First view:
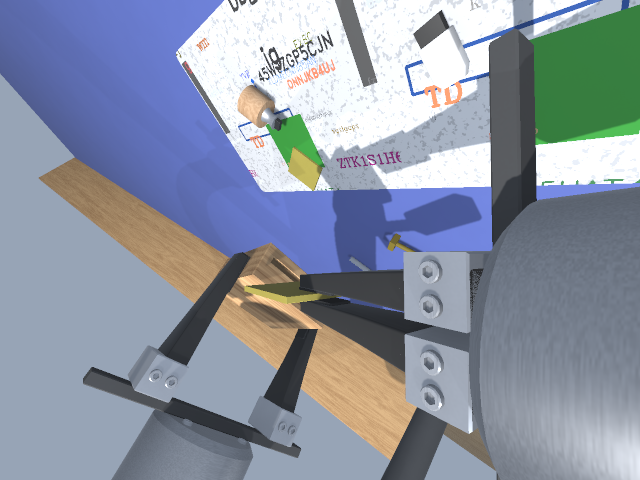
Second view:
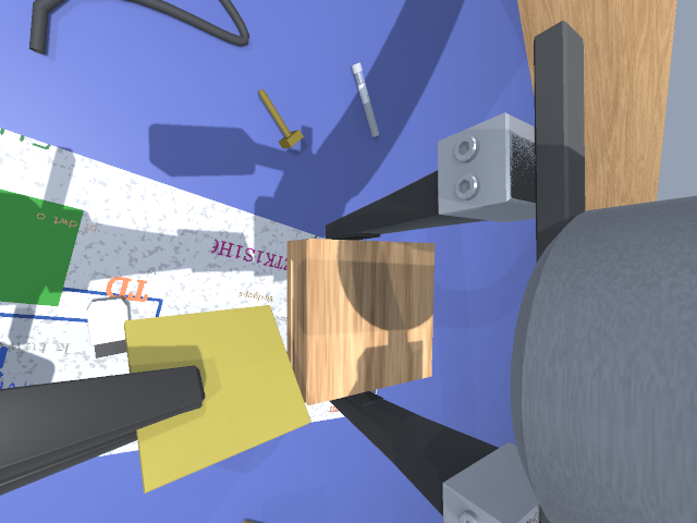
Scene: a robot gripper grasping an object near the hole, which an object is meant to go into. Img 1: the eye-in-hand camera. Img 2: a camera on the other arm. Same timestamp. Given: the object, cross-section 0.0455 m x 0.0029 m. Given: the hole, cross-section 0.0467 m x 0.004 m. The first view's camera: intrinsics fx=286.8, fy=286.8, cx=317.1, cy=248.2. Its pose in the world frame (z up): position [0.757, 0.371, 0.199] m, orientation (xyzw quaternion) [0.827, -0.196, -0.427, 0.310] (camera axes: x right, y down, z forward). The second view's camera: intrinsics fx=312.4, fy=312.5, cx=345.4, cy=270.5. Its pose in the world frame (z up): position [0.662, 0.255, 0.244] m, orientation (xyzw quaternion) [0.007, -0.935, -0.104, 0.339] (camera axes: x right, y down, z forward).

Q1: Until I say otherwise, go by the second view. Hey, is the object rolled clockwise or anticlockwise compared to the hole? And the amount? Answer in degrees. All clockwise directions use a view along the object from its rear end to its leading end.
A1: 39° anticlockwise
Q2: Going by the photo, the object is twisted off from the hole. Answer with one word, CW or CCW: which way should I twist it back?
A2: CW
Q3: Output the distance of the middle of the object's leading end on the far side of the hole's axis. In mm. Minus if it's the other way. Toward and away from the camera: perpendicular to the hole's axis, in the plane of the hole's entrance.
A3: -8
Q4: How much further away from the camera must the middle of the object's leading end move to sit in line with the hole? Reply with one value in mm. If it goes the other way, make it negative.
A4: 8
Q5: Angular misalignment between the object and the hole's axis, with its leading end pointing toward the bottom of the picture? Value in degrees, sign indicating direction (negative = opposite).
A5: -4
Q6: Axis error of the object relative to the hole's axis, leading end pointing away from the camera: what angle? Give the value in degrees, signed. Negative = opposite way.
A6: 13
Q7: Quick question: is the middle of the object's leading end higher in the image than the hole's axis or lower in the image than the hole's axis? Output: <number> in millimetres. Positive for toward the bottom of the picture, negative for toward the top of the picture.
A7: 15
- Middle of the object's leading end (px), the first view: (282, 285)
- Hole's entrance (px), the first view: (299, 281)
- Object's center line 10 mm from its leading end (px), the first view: (291, 286)
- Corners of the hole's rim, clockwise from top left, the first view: (274, 257), (323, 299), (321, 304), (271, 262)
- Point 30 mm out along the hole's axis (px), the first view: (332, 275)
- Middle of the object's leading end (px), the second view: (287, 359)
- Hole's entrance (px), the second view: (292, 318)
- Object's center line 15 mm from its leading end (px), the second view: (248, 369)
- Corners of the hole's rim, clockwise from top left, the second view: (291, 260), (294, 261), (294, 376), (291, 372)
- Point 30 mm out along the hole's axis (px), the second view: (213, 325)
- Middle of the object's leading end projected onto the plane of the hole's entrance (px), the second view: (303, 357)
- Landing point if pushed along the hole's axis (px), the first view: (276, 286)
